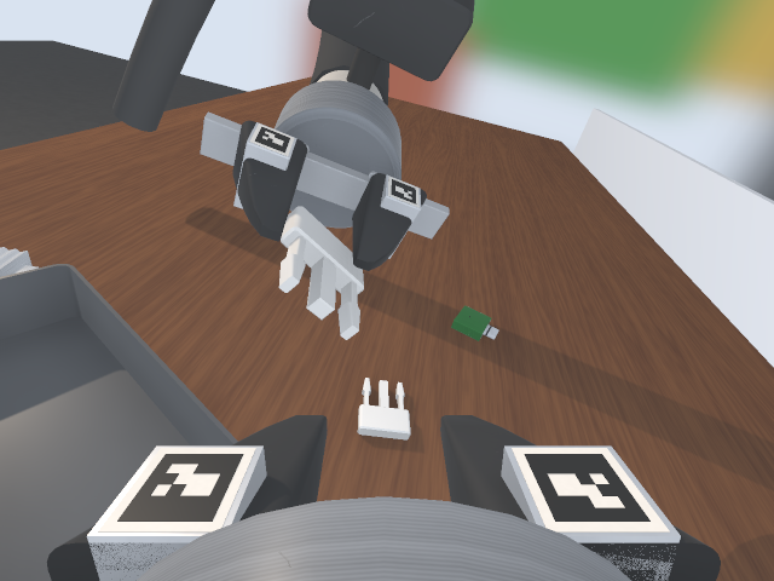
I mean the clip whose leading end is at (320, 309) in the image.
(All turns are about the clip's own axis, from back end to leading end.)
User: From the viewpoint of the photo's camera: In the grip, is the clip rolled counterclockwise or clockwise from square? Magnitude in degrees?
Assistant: Clockwise, 25.6°
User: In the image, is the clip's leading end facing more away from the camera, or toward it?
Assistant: Toward
